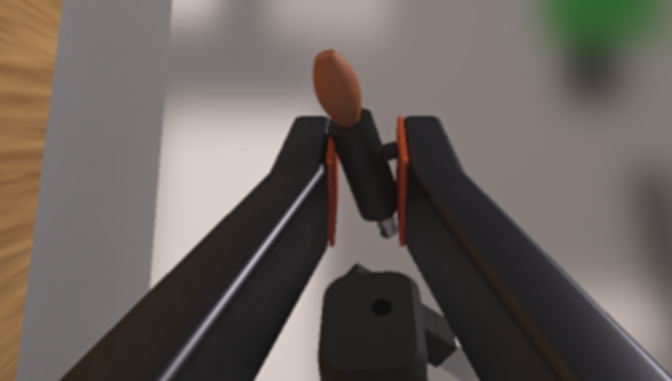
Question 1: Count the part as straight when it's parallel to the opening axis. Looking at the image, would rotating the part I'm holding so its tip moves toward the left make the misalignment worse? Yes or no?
No
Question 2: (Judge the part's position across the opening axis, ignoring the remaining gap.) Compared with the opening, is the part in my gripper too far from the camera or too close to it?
It's too close to the camera.
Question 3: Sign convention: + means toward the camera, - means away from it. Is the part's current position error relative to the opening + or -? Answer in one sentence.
The error is +.
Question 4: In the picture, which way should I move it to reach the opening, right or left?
left
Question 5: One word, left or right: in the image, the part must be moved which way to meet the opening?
left
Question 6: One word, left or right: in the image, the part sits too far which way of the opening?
right
